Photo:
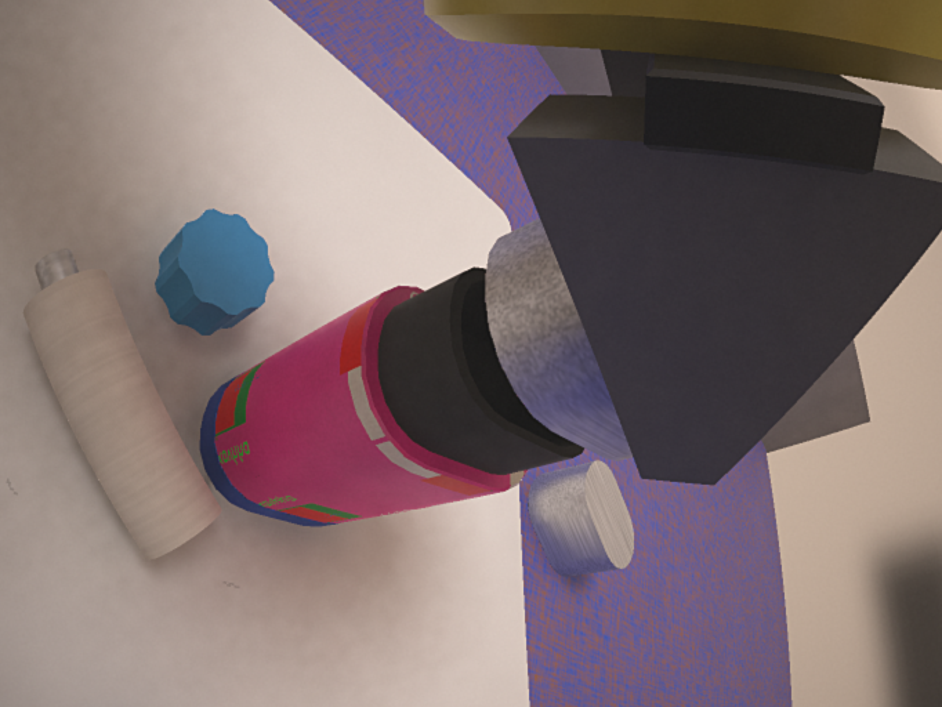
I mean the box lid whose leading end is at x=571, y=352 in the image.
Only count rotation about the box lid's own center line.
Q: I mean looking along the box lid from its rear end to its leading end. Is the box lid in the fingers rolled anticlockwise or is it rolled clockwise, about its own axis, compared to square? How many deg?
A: Anticlockwise, 27°
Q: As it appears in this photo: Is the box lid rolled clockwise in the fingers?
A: No
